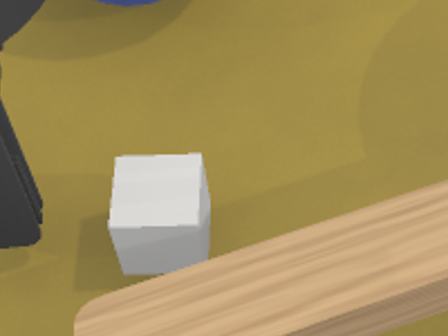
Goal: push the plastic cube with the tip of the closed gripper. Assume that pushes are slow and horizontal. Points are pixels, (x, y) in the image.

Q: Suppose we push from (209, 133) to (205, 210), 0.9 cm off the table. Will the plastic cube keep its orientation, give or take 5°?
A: No
